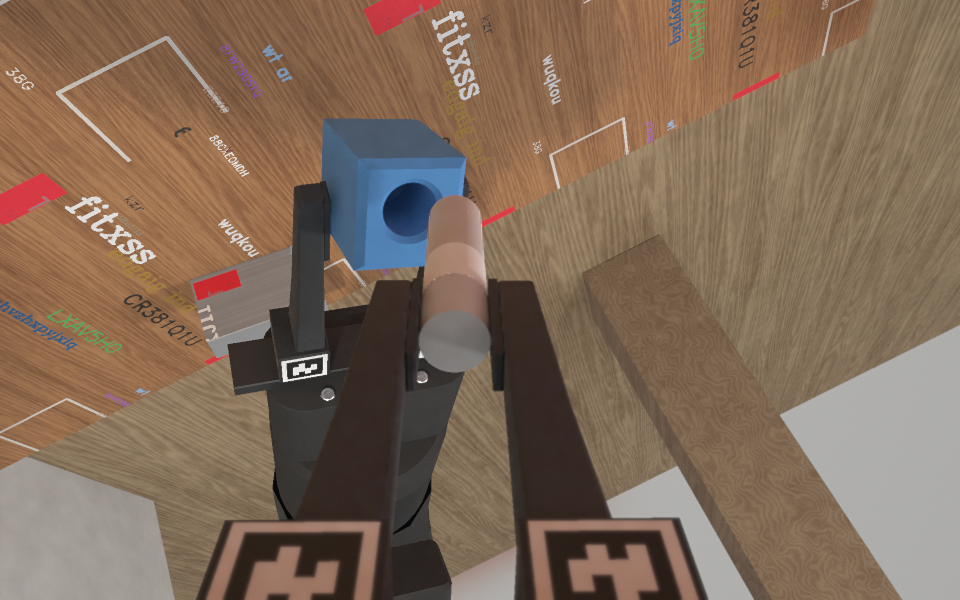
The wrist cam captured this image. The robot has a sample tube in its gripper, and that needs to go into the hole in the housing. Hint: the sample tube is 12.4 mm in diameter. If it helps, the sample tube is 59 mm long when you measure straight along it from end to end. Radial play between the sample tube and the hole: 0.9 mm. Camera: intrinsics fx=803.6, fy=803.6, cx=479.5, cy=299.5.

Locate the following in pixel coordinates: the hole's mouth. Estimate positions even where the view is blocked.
[412, 212]

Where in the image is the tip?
[455, 218]

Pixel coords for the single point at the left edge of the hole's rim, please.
[384, 216]

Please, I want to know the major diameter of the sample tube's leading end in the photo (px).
47

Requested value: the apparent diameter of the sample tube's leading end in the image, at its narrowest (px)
44

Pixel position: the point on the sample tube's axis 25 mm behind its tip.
[455, 261]

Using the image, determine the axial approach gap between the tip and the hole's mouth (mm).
12

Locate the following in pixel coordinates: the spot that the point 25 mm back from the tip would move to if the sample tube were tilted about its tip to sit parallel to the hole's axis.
[497, 260]

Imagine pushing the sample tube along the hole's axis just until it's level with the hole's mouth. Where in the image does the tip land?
[437, 200]

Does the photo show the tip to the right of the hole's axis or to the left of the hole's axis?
right

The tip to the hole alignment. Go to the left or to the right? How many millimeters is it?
7 mm left

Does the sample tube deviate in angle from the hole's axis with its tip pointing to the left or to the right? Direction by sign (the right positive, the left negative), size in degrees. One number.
21

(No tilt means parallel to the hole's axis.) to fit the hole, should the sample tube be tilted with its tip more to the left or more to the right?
left

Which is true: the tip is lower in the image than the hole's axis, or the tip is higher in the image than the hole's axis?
higher

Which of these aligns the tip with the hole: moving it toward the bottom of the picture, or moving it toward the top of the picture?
down
